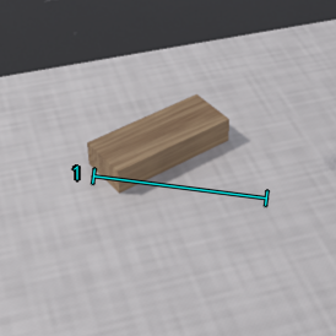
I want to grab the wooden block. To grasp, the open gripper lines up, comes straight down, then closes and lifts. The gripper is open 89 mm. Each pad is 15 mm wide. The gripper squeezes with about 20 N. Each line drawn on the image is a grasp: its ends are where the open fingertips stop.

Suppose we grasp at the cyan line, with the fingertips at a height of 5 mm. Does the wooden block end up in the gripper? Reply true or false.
false
